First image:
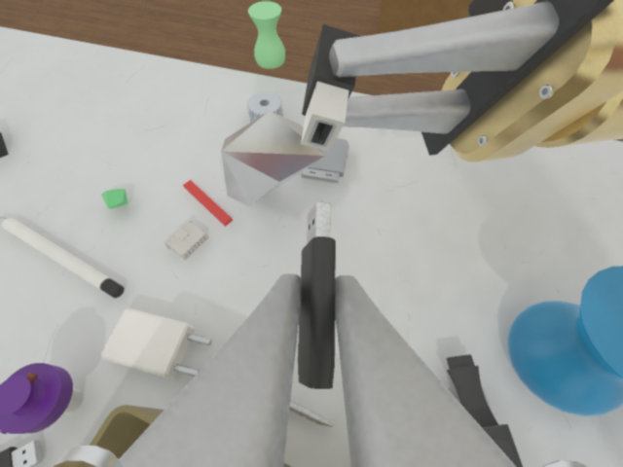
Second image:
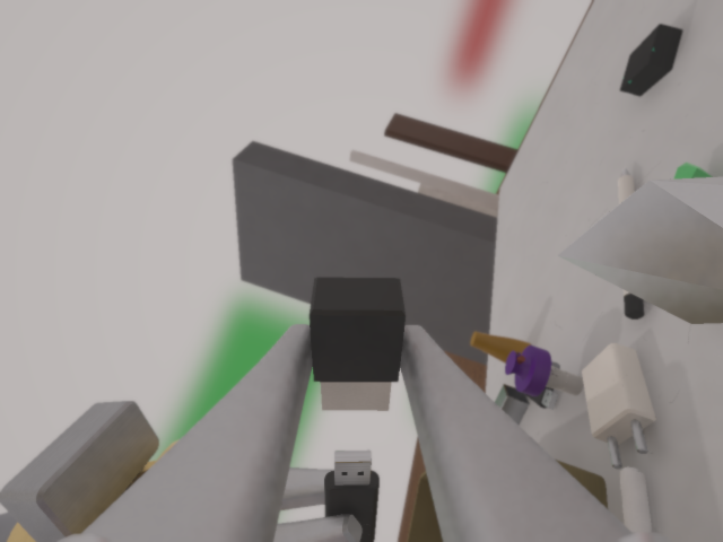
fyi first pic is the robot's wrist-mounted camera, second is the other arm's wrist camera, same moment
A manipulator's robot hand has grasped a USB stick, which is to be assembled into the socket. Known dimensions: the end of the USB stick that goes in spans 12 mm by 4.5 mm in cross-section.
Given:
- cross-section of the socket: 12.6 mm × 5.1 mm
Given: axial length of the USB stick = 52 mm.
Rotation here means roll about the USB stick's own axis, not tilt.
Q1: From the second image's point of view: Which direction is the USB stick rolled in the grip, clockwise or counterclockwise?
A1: Counterclockwise
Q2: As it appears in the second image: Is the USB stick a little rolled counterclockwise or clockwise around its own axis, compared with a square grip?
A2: Counterclockwise
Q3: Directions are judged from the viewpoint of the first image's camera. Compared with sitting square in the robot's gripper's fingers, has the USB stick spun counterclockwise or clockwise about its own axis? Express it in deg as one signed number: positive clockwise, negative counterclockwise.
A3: 15
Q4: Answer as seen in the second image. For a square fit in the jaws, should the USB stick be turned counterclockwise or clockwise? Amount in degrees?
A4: 15 deg clockwise
